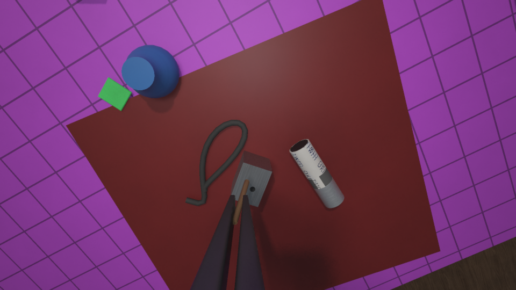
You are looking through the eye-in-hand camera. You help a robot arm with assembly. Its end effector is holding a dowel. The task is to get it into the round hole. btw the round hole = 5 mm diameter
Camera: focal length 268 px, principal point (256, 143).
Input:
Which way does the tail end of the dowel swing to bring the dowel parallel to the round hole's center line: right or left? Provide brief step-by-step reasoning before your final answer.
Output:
Tip at (246, 181)
30 mm back along its center line: (239, 204)
If it were straight, that would be at (246, 199)
The difference has a component of 6.9 px left
At about 1.38 px/mm, that's 6.9 / 1.38 = 5.0 mm
Its tail end leans asin(5.0 / 30) = 10° that way, so its tip points right
Final answer: right

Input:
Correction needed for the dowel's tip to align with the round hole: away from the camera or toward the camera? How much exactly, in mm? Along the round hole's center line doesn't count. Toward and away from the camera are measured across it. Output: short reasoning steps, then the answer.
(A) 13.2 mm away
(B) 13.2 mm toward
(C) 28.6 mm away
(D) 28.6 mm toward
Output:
Tip at (246, 181), round hole at (252, 189)
Gap along the axis ≈ 12.2 mm
Pushed straight in, it lands at (247, 175)
Its miss has a component of 13.7 px toward the camera
Scale that way ≈ 1.04 px/mm
Offset = 13.7 / 1.04 = 13.2 mm
Final answer: A

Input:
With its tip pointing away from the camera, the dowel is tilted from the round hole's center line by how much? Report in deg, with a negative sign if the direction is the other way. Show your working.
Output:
Tip at (246, 181)
30 mm back along its center line: (239, 204)
If it were straight, that would be at (246, 199)
The difference has a component of 5.4 px away from the camera
At about 1.23 px/mm, that's 5.4 / 1.23 = 4.4 mm
Its tail end leans asin(4.4 / 30) = 8° that way, so its tip points toward the camera
Final answer: -8
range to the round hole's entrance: 24.1 cm
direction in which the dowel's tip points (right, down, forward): [0.14, -0.43, 0.89]
